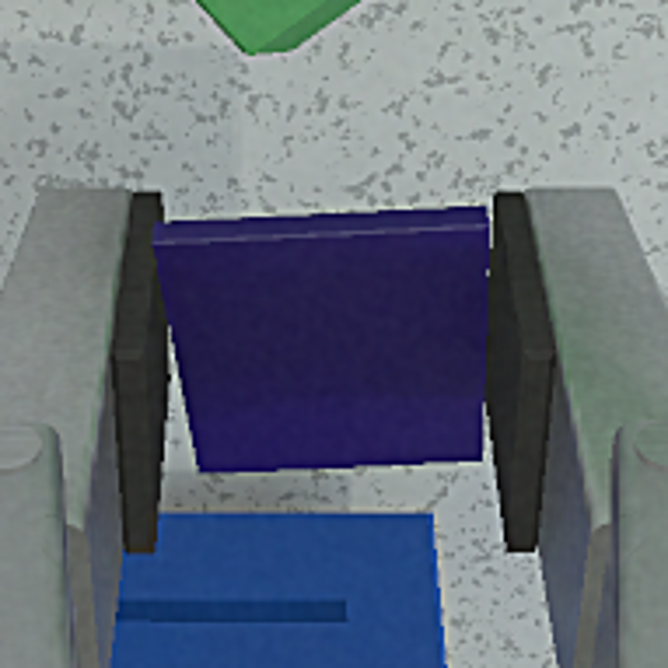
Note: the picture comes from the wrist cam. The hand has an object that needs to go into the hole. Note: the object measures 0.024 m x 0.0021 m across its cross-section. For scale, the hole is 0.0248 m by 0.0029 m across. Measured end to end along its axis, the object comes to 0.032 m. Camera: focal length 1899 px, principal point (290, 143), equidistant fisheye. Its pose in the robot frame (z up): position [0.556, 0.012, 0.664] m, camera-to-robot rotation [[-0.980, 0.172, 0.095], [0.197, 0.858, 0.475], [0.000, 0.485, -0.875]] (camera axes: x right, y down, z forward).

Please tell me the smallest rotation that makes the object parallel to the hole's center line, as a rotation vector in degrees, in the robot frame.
[20, -4, -4]
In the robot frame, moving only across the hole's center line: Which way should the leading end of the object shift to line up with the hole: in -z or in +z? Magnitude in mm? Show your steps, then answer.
Move right ≈ -11.6 mm, along [-0.98, 0.20, -0.01]
Move away from the camera ≈ -0.2 mm, along [0.01, 0.00, -1.00]
z: -11.6 × -0.01 + -0.2 × -1.0 = 0.3 mm
Answer: +z, 0.3 mm
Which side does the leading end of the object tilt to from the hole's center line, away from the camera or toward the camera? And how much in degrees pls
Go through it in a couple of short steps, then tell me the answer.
If it were straight, the object would be seen about 52° from end-on
It's seen about 32° from end-on
Its rear end leans 52 - 32 = 20° toward the camera, so its leading end points away from the camera
Answer: away, 20 degrees
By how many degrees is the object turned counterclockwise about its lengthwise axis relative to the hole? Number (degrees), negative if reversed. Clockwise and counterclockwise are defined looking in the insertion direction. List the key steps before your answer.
Across its leading end, its midline runs from (199, 465) to (482, 451)
Matched to the hole, that would run from (199, 465) to (482, 451)
So it's rolled about 0°
Answer: 0
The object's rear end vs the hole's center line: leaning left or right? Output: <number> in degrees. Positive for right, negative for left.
-4
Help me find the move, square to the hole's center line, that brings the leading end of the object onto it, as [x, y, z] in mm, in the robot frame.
[11.3, -2.3, 0.4]
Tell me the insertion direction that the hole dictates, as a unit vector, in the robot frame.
[0.20, 0.98, 0.00]
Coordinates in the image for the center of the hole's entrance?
(208, 611)
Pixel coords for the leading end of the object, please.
(340, 459)
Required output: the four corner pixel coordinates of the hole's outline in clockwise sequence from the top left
(72, 598), (346, 600), (347, 622), (69, 620)
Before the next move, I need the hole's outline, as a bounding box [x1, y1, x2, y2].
[69, 598, 347, 622]
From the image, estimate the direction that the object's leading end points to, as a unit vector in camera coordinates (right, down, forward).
[0.07, 0.66, 0.75]
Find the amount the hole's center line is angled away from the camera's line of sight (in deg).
47 degrees
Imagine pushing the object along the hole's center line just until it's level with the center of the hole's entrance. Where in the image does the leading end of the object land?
(337, 608)
